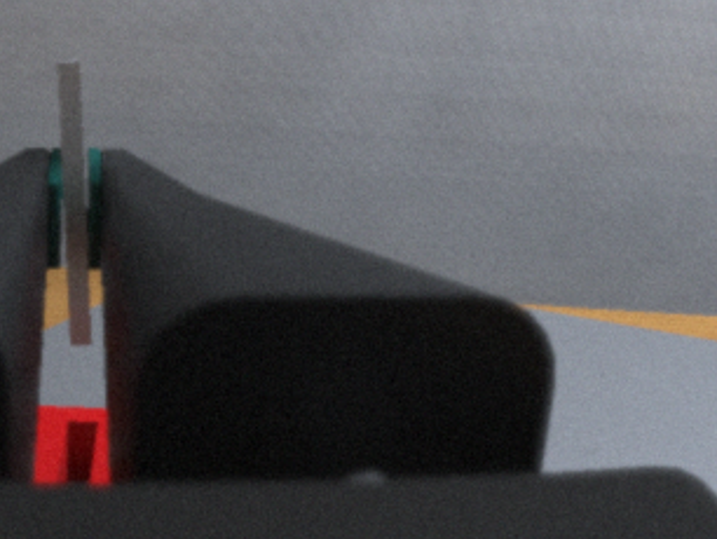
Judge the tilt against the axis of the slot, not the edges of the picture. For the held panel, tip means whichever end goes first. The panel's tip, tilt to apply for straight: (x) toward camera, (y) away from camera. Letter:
y

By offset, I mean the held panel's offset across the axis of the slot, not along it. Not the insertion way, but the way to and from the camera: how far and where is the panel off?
4.0 mm too far from the camera

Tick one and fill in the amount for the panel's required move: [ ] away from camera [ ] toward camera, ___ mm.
Toward camera, 4.0 mm

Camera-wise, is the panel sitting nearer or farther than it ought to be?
farther

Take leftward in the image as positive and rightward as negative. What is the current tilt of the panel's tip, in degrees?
-3°

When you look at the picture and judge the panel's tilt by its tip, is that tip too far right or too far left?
The tip is too far right.

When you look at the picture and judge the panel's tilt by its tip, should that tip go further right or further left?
The tip should go further left.
